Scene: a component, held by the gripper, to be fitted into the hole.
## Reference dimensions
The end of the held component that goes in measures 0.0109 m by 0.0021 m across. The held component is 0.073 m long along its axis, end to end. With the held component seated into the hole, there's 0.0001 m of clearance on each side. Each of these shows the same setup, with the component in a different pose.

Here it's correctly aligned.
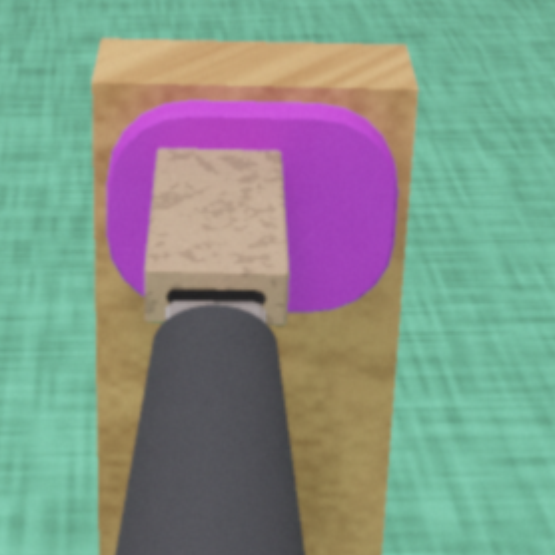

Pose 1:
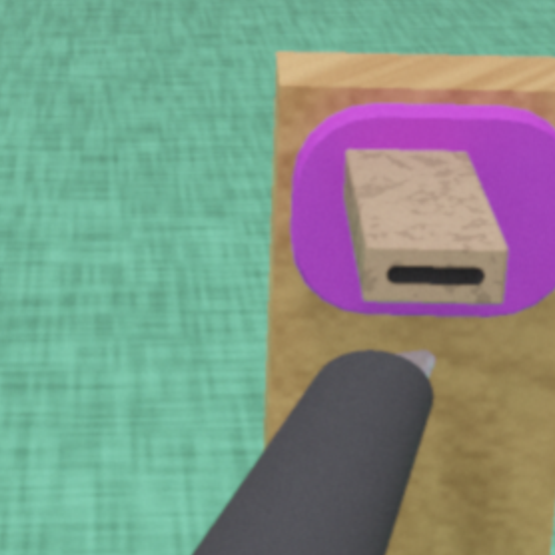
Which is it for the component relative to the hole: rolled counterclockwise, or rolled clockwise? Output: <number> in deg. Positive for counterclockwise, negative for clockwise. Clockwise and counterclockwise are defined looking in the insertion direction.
17
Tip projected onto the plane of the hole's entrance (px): (380, 327)
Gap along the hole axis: 8.8 mm

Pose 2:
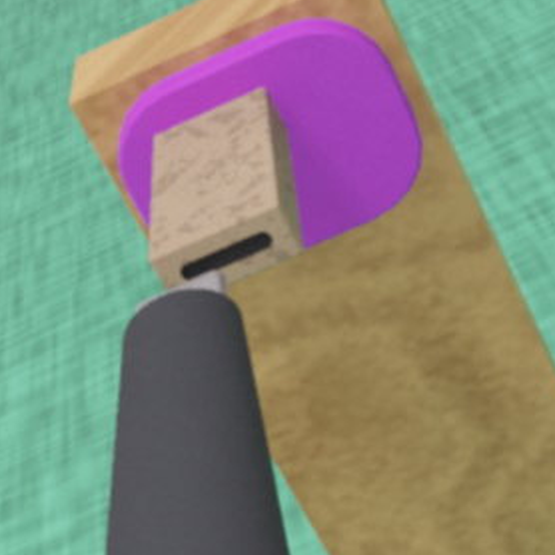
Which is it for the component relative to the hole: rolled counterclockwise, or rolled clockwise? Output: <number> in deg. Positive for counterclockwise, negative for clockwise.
0
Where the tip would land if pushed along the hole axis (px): (180, 276)
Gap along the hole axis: 3.7 mm

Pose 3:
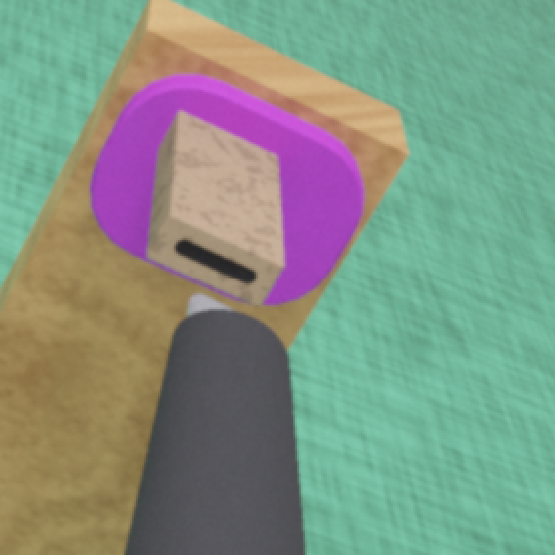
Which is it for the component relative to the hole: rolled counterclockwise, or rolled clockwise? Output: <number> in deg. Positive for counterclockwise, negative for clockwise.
-2
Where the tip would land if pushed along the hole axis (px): (233, 229)
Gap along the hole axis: 21.6 mm

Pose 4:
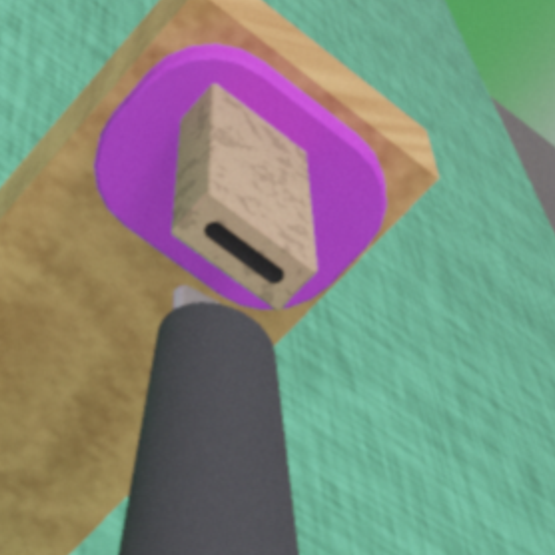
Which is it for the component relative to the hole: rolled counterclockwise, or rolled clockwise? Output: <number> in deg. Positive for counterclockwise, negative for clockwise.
9
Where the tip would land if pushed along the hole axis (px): (218, 280)
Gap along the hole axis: 6.9 mm

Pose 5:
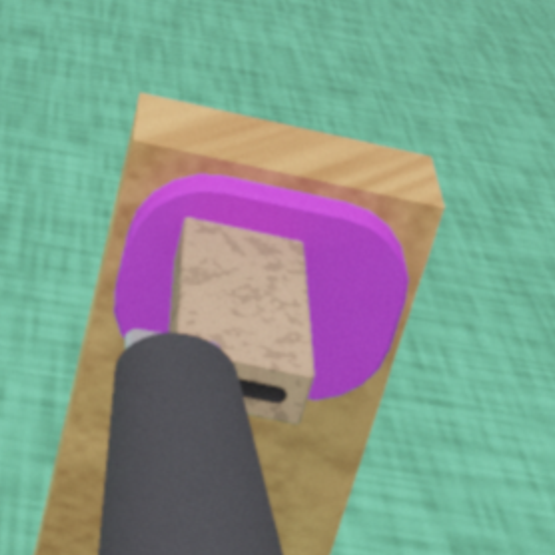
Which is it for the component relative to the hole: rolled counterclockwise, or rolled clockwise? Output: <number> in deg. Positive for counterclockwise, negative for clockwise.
2
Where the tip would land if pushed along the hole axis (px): (173, 336)
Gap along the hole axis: 1.4 mm

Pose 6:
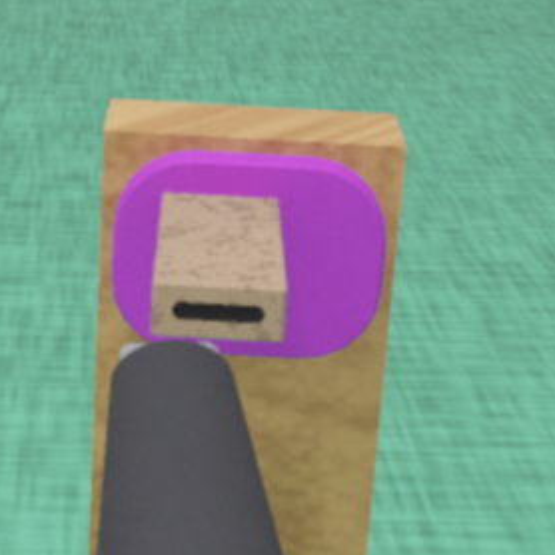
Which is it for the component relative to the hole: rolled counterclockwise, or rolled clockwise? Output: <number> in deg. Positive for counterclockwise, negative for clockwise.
2
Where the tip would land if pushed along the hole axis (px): (172, 303)
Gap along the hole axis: 13.5 mm

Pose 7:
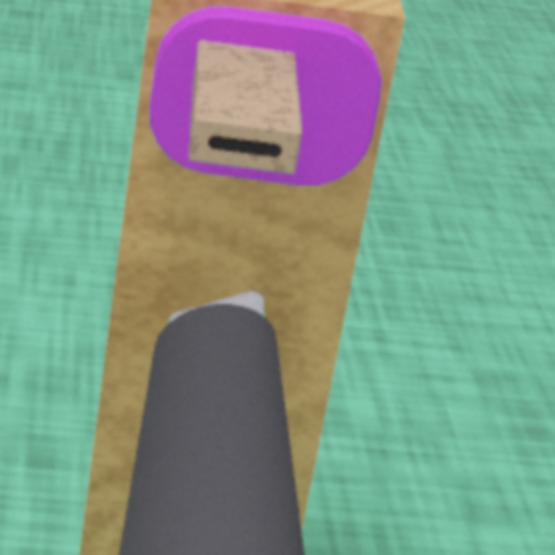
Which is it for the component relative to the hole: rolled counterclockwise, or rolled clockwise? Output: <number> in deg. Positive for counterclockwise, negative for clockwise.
26
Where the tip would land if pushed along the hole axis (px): (220, 94)
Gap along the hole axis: 62.4 mm
